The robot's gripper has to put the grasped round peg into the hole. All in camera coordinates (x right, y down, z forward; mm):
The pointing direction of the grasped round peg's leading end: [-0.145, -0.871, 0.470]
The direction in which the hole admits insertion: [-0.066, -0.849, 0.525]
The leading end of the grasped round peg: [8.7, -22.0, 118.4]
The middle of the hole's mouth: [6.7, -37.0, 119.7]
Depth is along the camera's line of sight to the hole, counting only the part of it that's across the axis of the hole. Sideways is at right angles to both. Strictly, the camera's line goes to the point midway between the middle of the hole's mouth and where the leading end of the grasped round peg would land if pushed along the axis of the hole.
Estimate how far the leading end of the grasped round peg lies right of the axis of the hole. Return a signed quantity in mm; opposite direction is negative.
0

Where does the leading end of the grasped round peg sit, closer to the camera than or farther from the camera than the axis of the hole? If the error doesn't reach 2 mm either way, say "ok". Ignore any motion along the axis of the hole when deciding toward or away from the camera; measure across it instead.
Farther

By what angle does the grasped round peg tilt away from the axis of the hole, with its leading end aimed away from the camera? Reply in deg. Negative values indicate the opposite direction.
-4

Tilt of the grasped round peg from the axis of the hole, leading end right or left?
Left
